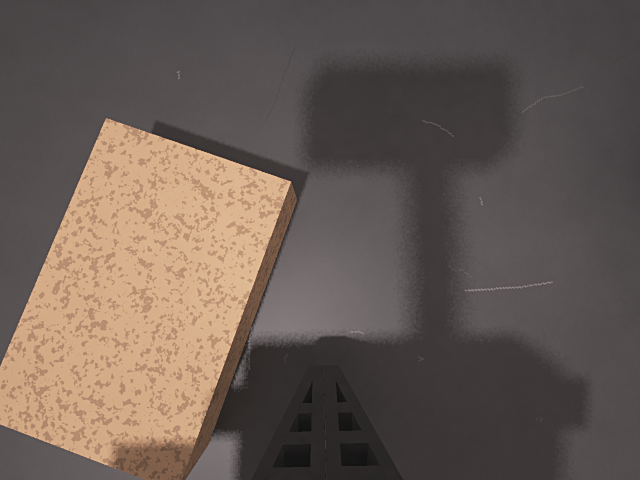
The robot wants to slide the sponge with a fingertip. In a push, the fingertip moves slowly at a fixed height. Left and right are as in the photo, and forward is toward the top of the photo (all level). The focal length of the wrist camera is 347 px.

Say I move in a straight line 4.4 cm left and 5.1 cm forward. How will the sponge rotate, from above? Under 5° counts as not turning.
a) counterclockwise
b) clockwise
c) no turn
a

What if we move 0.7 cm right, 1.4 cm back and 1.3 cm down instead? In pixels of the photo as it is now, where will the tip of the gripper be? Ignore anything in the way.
(344, 412)
